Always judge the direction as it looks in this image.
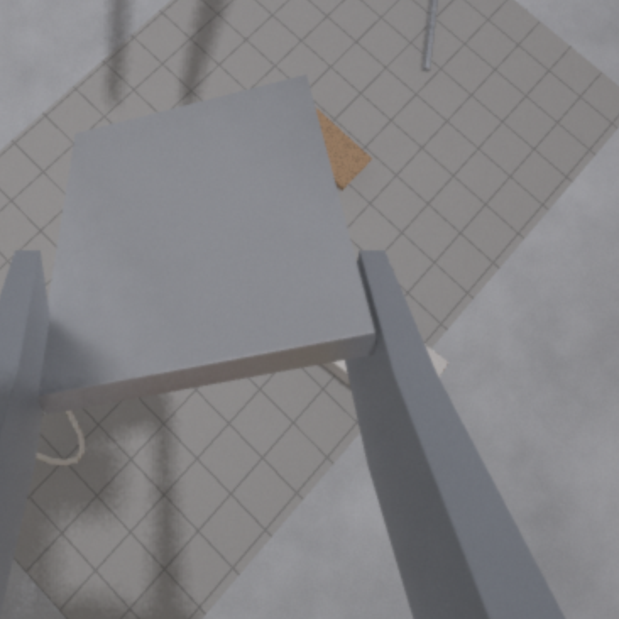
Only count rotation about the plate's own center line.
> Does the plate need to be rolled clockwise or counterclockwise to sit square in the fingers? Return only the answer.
clockwise
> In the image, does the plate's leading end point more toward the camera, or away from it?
away
